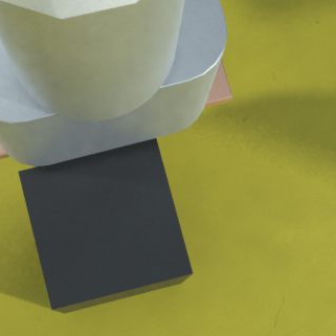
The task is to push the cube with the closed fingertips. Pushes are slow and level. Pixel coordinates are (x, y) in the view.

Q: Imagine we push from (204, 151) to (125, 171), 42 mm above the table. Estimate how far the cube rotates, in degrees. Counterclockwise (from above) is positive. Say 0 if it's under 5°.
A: 18
